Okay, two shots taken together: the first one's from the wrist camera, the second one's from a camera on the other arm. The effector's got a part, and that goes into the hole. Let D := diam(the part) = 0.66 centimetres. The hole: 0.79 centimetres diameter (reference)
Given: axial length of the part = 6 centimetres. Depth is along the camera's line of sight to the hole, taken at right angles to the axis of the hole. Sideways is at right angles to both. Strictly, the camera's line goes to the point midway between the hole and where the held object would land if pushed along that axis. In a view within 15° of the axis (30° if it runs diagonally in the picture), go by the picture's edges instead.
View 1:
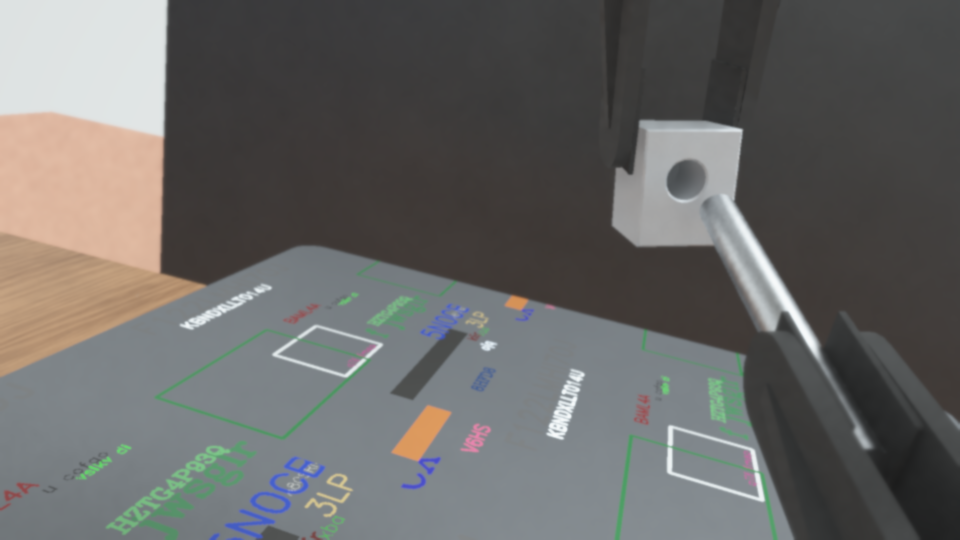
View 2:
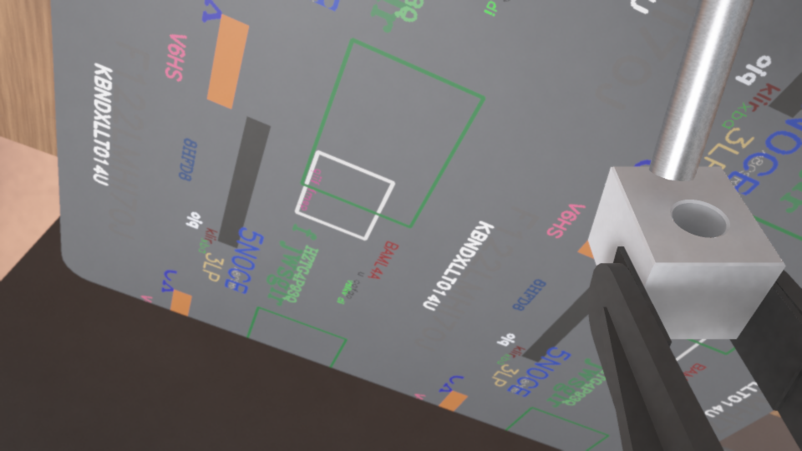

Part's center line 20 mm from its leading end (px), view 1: [750, 270]
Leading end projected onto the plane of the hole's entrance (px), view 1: [706, 203]

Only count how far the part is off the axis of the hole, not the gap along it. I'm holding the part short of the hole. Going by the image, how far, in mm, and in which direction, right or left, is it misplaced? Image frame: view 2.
6.2 mm, left

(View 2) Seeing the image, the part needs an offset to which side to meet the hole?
The right
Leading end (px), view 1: [717, 209]

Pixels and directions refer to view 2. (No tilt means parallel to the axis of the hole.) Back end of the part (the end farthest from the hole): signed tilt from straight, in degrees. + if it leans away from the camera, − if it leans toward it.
18°

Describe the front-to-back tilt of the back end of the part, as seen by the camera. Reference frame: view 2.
Leaning away from the camera
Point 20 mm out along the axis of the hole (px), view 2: [754, 105]

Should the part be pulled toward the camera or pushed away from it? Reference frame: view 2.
pulled

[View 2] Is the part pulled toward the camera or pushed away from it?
pushed

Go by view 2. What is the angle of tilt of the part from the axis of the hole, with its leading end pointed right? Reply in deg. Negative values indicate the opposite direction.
5

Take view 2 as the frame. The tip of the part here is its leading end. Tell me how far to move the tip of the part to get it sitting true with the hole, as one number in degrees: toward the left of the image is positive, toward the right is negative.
5°
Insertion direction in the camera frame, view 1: [-0.10, -0.30, 0.95]
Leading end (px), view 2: [671, 173]
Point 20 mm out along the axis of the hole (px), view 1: [732, 201]
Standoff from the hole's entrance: 5.1 mm
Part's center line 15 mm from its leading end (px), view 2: [702, 74]
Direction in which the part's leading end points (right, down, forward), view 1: [0.00, -0.57, 0.82]
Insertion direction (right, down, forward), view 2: [0.00, 0.73, 0.69]
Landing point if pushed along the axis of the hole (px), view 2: [661, 198]
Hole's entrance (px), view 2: [699, 218]
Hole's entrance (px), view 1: [686, 180]

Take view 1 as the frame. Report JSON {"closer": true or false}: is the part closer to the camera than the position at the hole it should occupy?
{"closer": false}

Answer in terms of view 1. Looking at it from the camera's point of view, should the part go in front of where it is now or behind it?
front
